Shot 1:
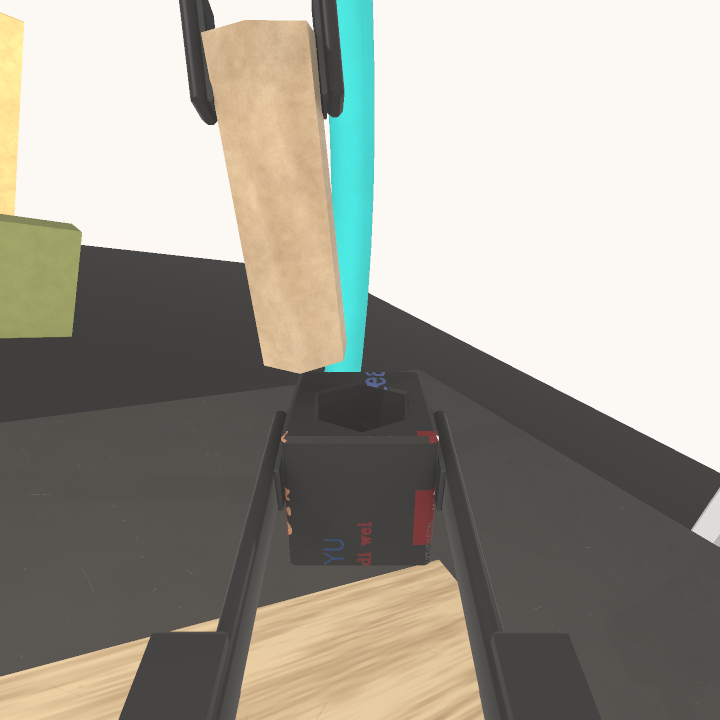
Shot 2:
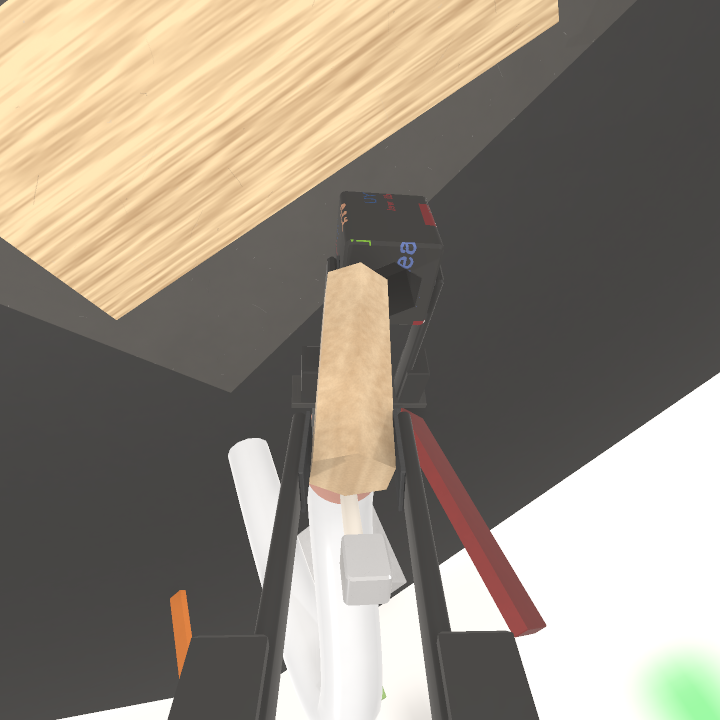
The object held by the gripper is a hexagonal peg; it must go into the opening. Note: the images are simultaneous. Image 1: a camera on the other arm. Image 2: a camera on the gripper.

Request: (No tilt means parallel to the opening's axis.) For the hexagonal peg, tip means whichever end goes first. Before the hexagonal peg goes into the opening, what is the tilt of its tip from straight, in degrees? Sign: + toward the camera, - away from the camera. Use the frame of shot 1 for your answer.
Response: -3°
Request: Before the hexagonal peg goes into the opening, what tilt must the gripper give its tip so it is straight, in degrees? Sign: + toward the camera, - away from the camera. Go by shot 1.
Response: +3°
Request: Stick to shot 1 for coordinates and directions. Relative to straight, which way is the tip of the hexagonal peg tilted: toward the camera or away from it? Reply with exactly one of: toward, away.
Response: away
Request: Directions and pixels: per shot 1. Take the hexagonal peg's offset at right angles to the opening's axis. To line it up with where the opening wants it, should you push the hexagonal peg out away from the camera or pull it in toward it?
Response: Pull in
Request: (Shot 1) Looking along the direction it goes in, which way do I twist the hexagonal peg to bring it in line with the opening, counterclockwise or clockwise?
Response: Twist it 2° counterclockwise.
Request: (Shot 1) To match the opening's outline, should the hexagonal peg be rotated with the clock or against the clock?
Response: against
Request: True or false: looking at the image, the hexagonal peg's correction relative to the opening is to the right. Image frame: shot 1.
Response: True
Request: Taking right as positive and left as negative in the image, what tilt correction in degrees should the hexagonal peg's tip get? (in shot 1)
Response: -5°
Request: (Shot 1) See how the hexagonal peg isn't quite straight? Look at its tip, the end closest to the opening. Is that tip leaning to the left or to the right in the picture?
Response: Right
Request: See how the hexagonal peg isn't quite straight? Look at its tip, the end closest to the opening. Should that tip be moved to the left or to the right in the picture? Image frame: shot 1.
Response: Left
